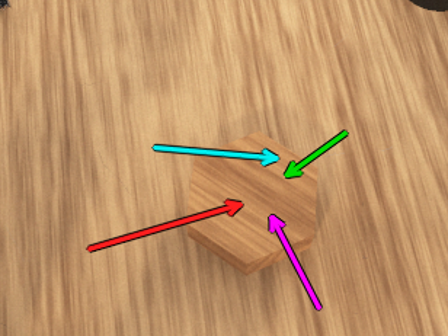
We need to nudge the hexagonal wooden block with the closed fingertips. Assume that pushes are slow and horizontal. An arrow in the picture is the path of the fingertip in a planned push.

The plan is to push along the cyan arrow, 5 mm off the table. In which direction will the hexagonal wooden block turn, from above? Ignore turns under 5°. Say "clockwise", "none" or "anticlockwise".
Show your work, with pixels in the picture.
The push goes from [155, 147] to [275, 158].
In the picture, it goes mostly right.
The center of mass is at [252, 202].
The push's line passes above the center of mass.
Pushing right, above the center of mass, turns it clockwise.
Answer: clockwise
